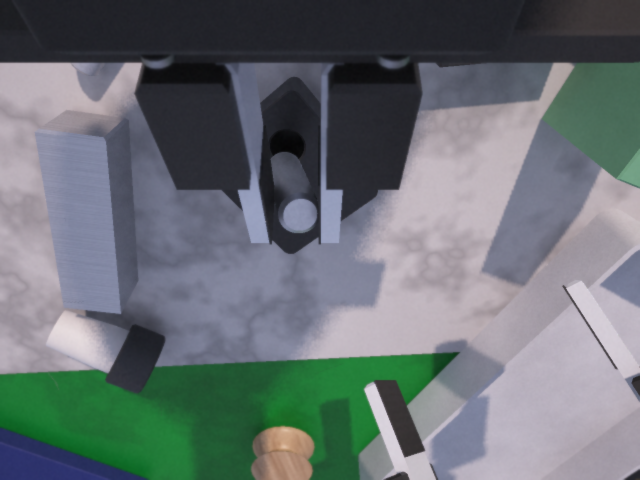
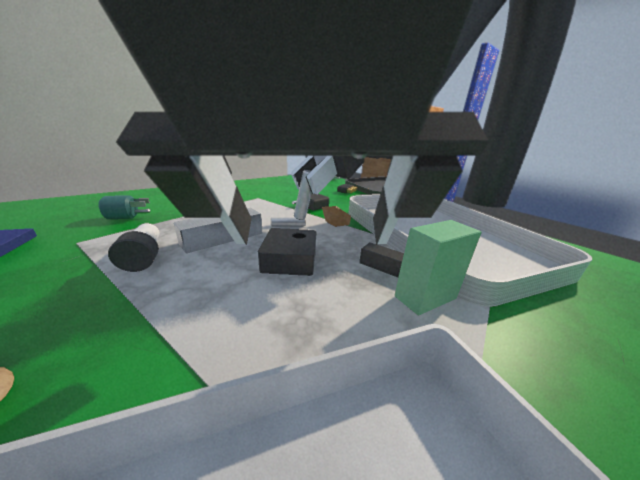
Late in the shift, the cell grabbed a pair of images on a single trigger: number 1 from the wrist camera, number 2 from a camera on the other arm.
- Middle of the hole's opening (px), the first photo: (286, 147)
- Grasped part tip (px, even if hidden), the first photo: (284, 167)
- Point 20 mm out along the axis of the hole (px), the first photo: (283, 170)
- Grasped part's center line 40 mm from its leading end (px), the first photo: (299, 212)
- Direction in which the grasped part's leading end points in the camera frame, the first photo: [-0.16, -0.41, 0.90]
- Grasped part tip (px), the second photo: (299, 218)
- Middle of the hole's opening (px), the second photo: (299, 235)
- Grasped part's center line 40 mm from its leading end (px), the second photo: (309, 173)
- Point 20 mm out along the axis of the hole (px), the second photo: (299, 214)
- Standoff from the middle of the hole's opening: 17.1 mm
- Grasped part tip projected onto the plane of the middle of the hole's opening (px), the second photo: (299, 235)
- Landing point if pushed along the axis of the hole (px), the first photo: (286, 148)
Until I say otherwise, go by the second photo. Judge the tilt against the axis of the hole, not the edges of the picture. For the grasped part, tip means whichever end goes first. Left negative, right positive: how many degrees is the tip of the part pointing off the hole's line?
-11.4°
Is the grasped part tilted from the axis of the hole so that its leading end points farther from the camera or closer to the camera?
Farther
